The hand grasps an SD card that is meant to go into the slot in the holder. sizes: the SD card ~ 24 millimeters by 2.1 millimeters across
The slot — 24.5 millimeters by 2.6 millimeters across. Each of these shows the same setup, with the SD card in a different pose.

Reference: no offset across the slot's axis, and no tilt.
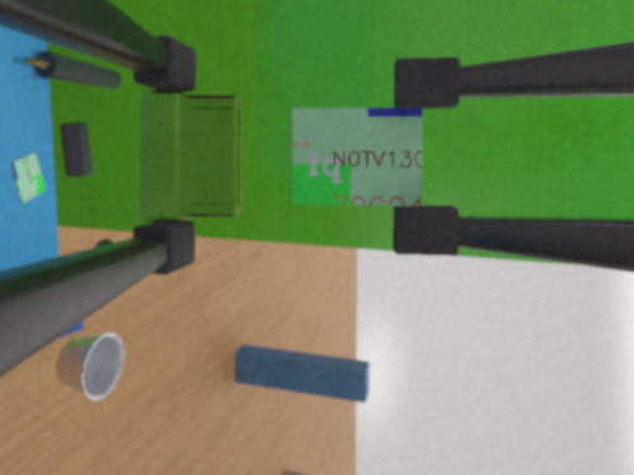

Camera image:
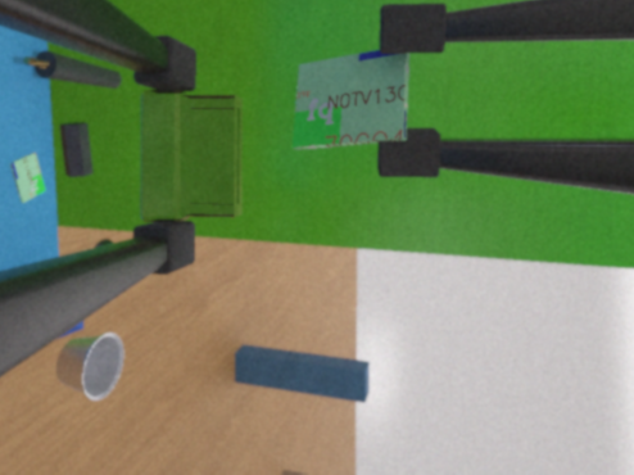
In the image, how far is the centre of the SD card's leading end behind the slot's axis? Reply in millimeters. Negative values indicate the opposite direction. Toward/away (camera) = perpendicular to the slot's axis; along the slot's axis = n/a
13.8
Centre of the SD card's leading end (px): [297, 106]
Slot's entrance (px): [238, 156]
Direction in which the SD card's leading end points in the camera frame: [-0.84, 0.05, 0.54]

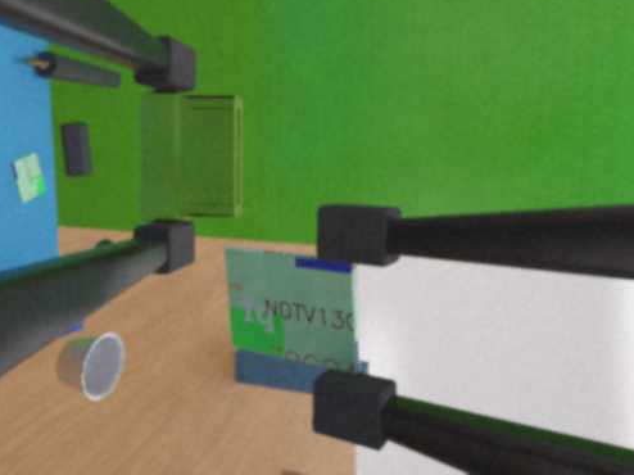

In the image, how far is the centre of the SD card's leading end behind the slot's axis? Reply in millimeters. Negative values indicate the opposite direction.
-7.4
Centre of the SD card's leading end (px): [230, 296]
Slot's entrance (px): [238, 156]
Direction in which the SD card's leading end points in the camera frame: [-0.88, -0.02, 0.48]

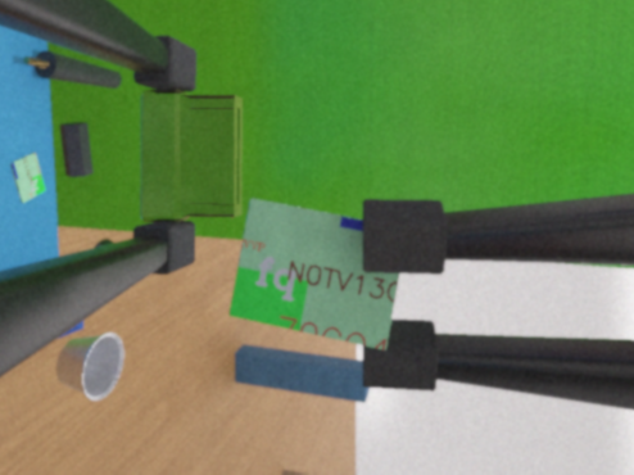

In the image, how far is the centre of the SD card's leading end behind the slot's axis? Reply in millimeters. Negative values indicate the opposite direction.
-25.7
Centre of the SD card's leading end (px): [240, 256]
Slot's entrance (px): [238, 156]
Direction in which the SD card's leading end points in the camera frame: [-0.98, -0.18, 0.12]

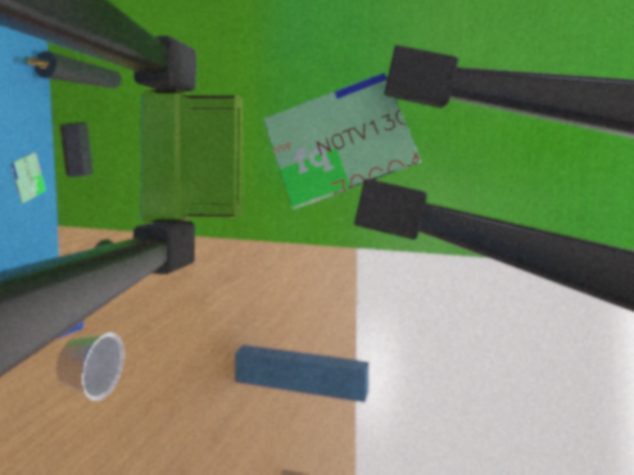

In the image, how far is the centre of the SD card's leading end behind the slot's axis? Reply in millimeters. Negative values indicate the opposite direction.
-4.7
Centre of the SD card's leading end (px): [278, 163]
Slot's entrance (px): [238, 156]
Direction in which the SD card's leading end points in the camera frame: [-0.93, 0.35, 0.10]

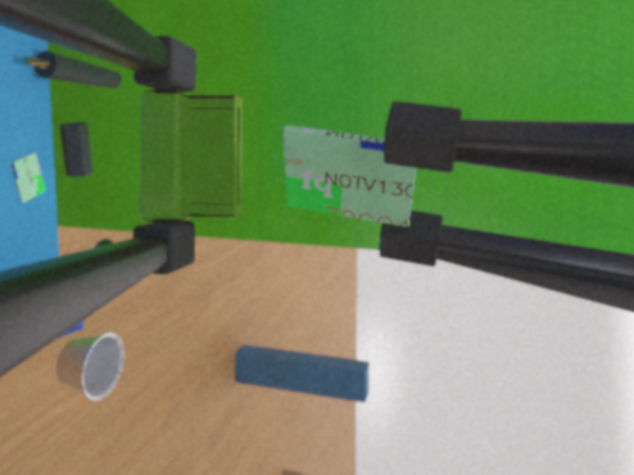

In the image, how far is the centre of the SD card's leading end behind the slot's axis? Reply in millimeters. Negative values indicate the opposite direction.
0.5
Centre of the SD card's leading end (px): [286, 167]
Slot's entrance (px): [238, 156]
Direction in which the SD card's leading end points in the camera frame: [-0.96, -0.14, 0.23]

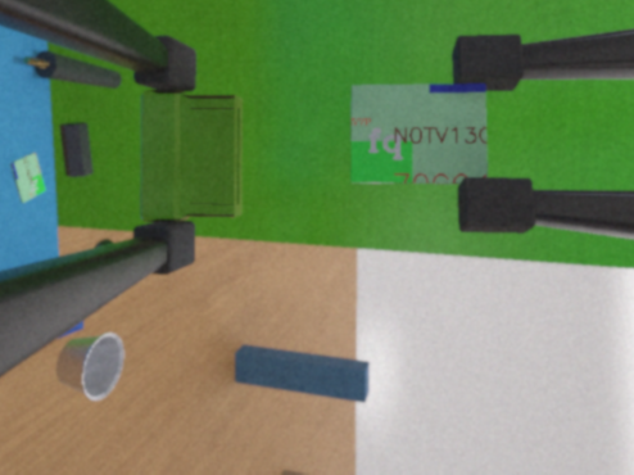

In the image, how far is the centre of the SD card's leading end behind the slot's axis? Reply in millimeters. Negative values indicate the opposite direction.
-2.0
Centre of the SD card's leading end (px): [351, 133]
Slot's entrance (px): [238, 156]
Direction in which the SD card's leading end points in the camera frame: [-0.99, -0.01, 0.12]

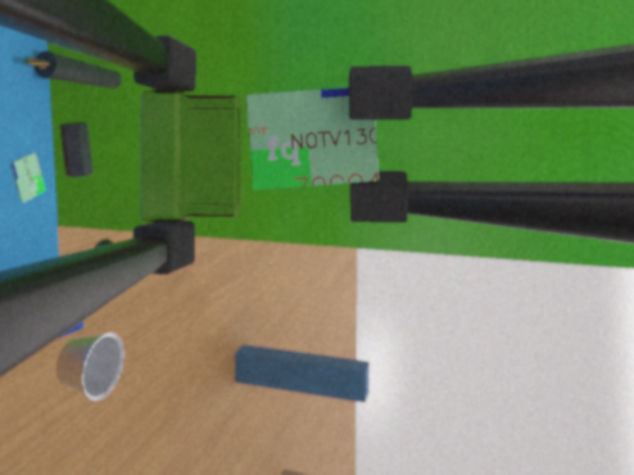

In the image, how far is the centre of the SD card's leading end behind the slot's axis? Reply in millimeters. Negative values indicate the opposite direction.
-0.1
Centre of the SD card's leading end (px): [250, 142]
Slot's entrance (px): [238, 156]
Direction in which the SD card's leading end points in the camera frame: [-1.00, 0.08, -0.02]
